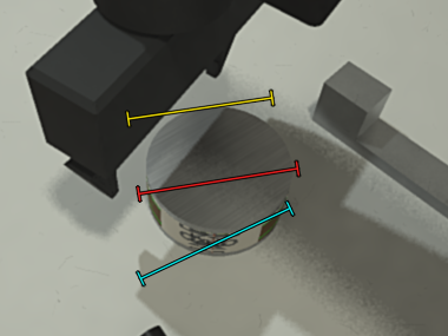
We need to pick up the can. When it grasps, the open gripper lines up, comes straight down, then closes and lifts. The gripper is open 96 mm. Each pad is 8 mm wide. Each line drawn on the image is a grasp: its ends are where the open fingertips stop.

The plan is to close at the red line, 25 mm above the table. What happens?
It's held firmly, and lifts cleanly.
